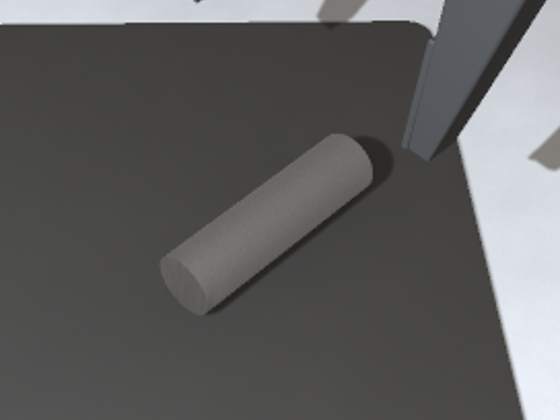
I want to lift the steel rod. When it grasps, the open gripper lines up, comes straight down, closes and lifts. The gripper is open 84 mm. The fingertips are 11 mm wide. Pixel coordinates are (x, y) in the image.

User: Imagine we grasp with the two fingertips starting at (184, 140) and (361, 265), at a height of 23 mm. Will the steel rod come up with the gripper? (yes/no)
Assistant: no
